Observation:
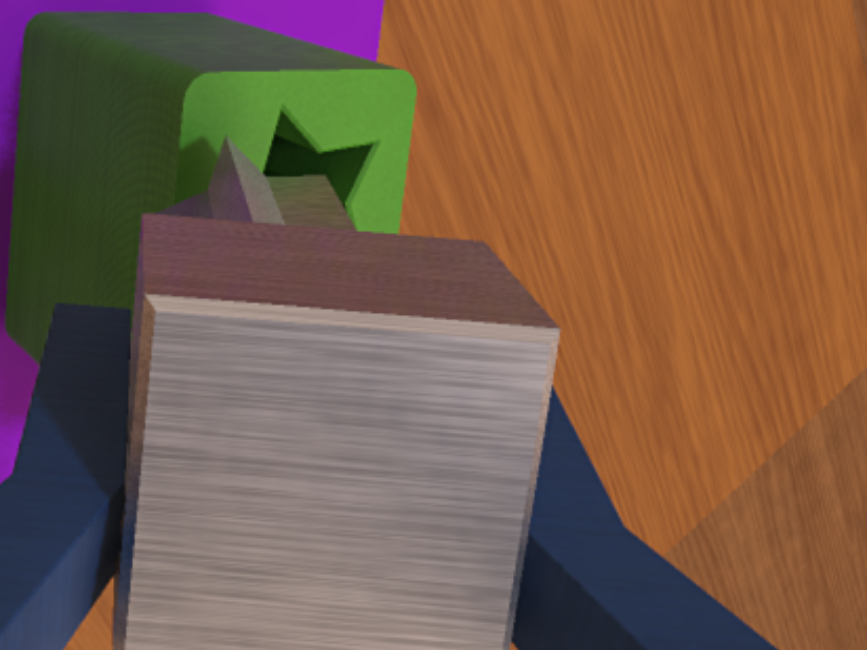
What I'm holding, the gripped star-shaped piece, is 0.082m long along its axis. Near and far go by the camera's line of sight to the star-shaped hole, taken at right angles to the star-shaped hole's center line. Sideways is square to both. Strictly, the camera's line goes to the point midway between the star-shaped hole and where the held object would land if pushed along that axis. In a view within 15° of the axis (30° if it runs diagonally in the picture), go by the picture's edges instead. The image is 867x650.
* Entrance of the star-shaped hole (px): (300, 208)
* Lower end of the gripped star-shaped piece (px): (245, 221)
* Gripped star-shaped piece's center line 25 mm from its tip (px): (262, 279)
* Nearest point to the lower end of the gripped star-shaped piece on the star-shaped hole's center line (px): (328, 222)
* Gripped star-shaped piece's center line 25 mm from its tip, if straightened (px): (351, 278)
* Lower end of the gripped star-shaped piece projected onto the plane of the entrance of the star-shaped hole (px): (218, 207)
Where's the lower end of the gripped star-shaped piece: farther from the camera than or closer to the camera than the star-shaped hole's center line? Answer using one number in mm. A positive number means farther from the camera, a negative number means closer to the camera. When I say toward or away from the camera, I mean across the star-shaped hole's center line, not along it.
-14
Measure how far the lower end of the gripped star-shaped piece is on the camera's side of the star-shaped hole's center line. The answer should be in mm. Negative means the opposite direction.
14
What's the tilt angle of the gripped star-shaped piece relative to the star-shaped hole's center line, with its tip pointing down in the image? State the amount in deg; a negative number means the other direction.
-12
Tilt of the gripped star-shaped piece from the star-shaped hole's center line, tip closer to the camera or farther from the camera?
Farther
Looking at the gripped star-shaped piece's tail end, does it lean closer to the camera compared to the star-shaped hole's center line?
Yes
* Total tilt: 28 degrees
